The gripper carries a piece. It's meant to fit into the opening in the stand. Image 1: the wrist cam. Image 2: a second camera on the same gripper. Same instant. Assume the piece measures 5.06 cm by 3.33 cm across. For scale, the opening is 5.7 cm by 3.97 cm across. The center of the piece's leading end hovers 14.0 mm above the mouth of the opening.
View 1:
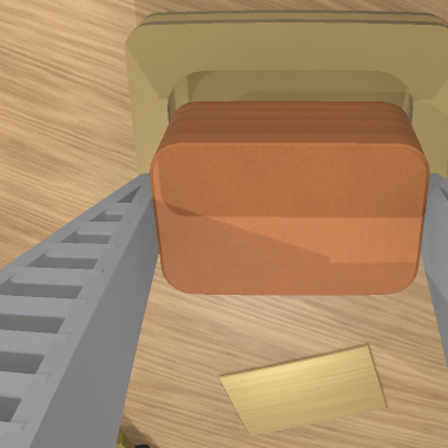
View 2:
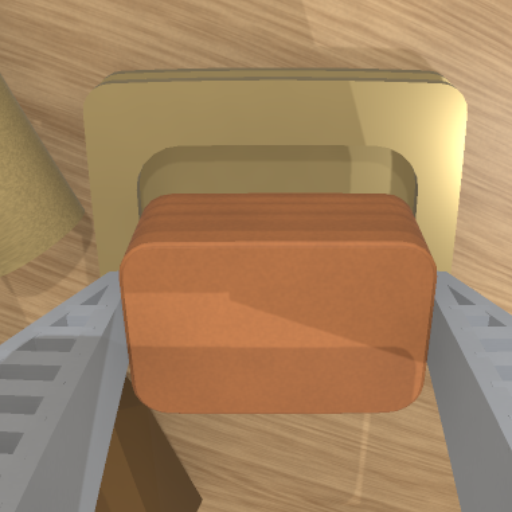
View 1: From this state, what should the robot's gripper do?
It's lined up and straight, so push it straight in.
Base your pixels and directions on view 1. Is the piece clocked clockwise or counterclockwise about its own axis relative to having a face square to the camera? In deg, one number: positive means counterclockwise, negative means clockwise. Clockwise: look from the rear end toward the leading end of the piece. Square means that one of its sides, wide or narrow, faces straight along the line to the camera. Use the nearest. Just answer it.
+0.5
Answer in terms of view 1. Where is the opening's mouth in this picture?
(290, 150)
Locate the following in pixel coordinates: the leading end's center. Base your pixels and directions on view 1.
(290, 172)
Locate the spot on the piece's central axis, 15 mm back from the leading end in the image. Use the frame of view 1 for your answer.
(289, 207)
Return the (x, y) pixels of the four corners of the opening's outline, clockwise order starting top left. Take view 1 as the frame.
(164, 71), (416, 71), (402, 221), (177, 221)
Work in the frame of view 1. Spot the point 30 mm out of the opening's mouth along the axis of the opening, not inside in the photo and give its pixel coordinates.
(290, 215)
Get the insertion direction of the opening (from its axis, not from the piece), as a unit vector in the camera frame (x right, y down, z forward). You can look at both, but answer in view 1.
[0.00, -0.46, 0.89]
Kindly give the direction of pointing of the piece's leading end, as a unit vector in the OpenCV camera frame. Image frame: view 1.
[0.01, -0.46, 0.89]
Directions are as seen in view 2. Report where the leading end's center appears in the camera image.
(277, 273)
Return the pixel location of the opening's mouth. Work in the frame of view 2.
(277, 237)
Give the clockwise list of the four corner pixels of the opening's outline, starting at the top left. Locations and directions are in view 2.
(133, 146), (421, 146), (406, 319), (148, 319)
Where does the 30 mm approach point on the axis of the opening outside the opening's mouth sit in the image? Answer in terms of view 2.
(277, 310)
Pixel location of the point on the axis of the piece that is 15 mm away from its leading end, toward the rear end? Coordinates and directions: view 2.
(277, 314)
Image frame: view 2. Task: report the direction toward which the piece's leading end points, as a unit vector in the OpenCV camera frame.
[-0.01, -0.46, 0.89]
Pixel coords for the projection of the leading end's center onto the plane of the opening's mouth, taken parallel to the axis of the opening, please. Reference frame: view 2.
(277, 243)
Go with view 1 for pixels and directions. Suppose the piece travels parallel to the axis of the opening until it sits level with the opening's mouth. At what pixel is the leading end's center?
(290, 145)
